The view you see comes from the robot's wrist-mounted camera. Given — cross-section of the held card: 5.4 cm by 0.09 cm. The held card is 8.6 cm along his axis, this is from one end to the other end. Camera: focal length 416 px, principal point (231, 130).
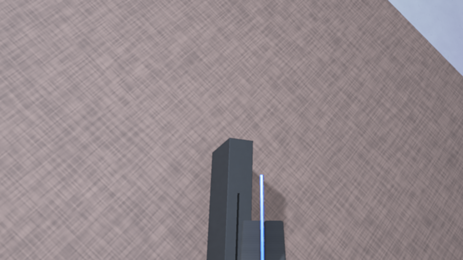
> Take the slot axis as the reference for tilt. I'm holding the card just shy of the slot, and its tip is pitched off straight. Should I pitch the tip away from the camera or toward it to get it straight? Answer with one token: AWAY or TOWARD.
TOWARD
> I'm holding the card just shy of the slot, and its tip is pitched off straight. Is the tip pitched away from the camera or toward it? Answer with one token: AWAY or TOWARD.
AWAY
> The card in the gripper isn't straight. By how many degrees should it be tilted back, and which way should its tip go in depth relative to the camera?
25°, tip toward the camera
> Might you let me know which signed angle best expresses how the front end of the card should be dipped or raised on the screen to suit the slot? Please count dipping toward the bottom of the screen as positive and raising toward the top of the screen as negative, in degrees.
+7°
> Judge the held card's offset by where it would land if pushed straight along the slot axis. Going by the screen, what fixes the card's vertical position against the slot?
Bring it lower
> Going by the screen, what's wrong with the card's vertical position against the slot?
It's high
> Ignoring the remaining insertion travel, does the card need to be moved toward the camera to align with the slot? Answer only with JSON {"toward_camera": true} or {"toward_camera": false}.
{"toward_camera": true}
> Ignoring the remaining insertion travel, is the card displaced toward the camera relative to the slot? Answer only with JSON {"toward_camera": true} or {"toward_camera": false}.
{"toward_camera": false}
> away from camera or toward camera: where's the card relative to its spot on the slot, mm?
away from camera, 1.1 mm
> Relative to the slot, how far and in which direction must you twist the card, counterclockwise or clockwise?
Twist it 4° clockwise.
